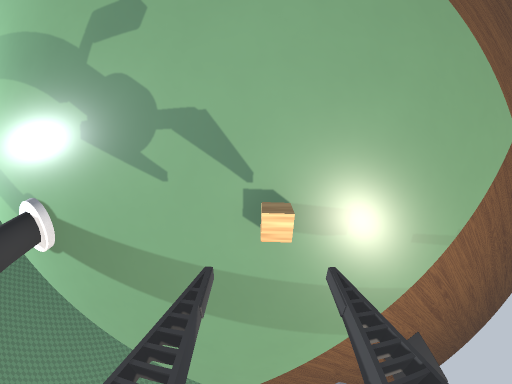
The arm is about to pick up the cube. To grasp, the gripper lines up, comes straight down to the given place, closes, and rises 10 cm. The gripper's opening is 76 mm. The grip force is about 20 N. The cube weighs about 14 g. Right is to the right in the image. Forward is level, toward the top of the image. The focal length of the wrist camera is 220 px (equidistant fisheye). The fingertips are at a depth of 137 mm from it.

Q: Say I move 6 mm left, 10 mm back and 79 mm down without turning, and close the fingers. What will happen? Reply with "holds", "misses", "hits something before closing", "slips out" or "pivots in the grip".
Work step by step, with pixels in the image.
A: Open fingertips: (223, 232) and (298, 233)
Their height above the table: 11 mm
Way in: clear.
The fingers overlap it by 18 mm from their tips.
They meet a corner or a slope.
That's too steep for friction to hold.
Answer: slips out

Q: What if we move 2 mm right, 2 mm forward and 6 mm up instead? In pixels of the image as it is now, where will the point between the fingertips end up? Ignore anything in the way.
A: (275, 277)

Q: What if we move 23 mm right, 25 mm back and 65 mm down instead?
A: (290, 252)
